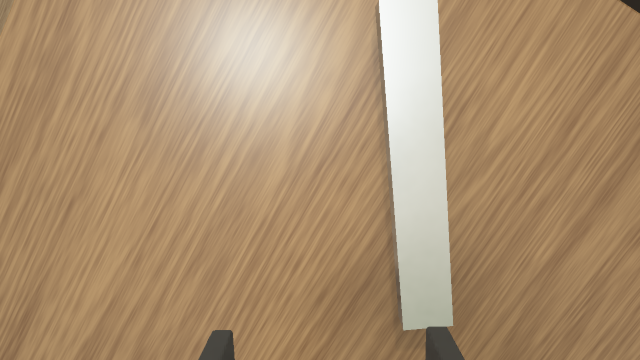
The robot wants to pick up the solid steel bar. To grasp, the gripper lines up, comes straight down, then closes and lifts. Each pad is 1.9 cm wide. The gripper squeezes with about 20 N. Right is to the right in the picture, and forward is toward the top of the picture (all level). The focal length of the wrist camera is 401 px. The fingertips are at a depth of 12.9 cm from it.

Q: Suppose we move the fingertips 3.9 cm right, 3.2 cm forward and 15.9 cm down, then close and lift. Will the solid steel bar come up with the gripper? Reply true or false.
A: false
